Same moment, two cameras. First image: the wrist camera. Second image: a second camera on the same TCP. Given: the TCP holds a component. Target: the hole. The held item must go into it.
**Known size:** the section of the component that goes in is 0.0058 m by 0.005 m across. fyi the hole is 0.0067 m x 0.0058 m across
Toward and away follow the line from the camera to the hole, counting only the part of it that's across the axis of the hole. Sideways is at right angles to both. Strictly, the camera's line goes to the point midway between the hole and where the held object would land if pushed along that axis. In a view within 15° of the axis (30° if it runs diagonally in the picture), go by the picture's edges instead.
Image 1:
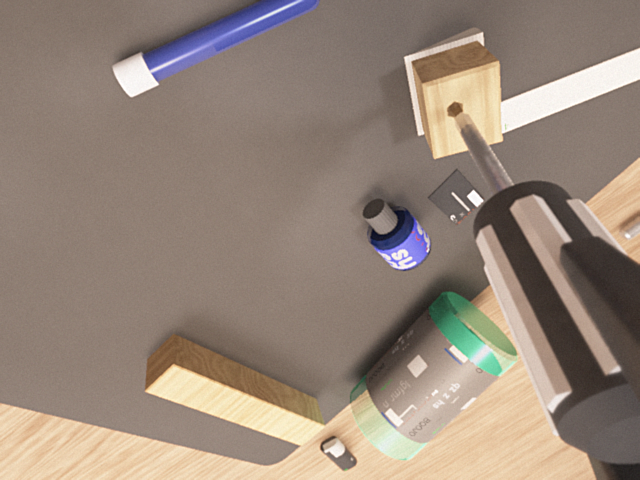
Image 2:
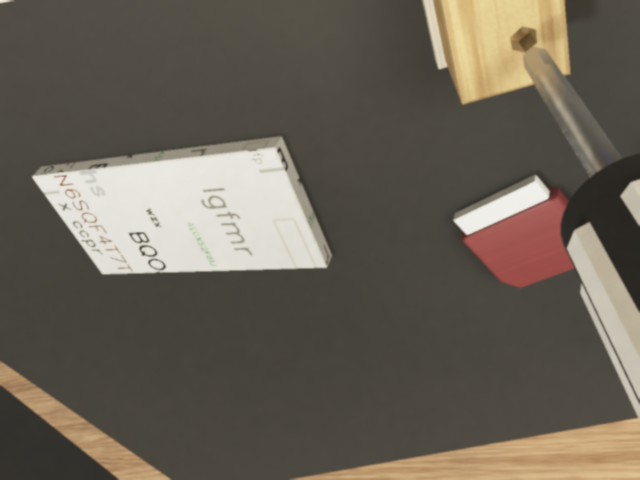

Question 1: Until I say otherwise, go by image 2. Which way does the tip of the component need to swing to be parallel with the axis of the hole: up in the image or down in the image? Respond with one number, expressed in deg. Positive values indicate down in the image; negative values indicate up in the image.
0

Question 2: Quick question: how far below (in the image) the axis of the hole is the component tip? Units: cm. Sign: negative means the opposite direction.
0.03
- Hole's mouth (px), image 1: (455, 109)
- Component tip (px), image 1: (461, 119)
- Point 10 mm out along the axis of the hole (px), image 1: (461, 121)
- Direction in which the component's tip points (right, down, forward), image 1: [0.02, -0.64, 0.77]
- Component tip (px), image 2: (534, 57)
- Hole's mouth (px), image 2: (524, 40)
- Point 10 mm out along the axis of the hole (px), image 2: (535, 57)
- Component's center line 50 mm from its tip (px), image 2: (615, 182)
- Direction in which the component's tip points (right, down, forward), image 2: [-0.01, -0.63, 0.78]
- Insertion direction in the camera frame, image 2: [-0.01, -0.63, 0.78]
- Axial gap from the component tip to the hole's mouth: 0.93 cm
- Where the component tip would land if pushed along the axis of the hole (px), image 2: (523, 41)
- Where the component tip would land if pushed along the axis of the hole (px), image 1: (455, 109)
